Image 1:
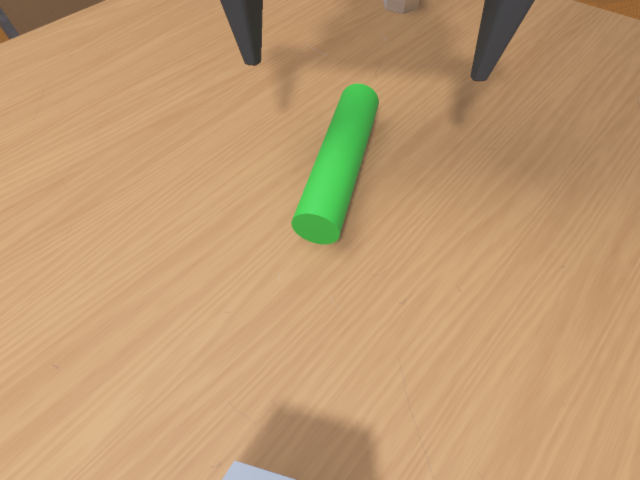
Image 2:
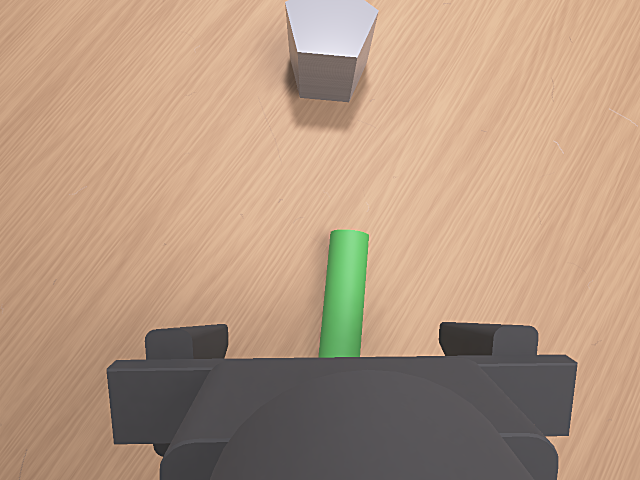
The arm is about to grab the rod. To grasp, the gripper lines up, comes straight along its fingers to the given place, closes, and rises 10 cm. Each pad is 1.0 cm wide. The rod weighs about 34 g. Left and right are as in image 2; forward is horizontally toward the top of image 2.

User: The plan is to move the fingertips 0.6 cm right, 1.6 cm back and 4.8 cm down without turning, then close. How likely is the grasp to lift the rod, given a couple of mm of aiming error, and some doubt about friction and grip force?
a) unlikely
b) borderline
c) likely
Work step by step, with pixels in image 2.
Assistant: Open fingertips: [258, 358] and [420, 356]
Their height above the table: 0.7 cm
Way in: clear.
The fingers overlap it by 1.8 cm from their tips.
Width at the pads: 2.3 cm
Once gripped, the pads press on it about 5° from head-on.
Weight: about 34 g
Center of mass: [342, 316]
The pads can hold that.
Answer: c

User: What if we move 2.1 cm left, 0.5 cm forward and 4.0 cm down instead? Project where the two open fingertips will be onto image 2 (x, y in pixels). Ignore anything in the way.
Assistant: [206, 319] and [372, 317]

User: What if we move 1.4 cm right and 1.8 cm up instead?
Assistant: [254, 338] and [491, 336]

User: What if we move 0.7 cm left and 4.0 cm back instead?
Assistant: [206, 439] and [429, 434]

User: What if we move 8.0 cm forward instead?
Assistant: [237, 157] and [427, 158]

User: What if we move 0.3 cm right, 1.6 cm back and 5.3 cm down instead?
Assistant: [254, 357] and [412, 355]

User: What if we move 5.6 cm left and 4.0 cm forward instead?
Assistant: [104, 241] and [308, 241]

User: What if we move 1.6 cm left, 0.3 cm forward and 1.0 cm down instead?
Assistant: [197, 326] and [395, 324]
